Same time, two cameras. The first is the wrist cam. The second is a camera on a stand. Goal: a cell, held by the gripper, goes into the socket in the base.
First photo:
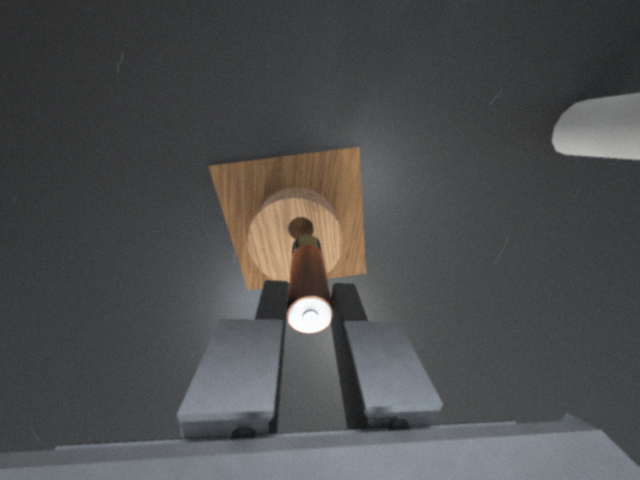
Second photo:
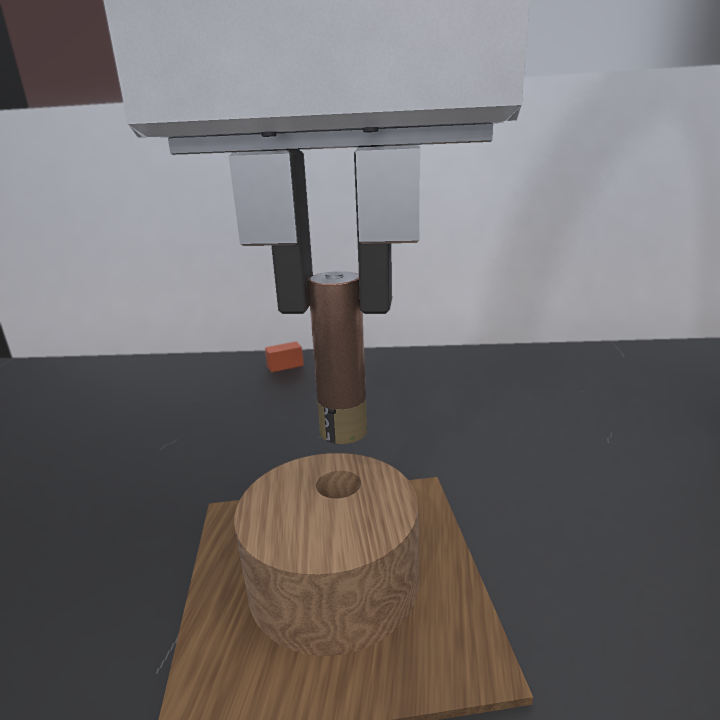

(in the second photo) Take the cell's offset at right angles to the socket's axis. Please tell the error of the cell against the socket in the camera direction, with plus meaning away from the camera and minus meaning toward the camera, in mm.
-3.3 mm
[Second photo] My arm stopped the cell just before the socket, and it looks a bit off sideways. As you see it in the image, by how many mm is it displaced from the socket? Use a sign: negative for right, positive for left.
-4.2 mm
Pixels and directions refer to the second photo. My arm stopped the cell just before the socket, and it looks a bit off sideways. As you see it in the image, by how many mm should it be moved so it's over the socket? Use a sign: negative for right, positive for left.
+4.2 mm
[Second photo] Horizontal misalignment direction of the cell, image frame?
right
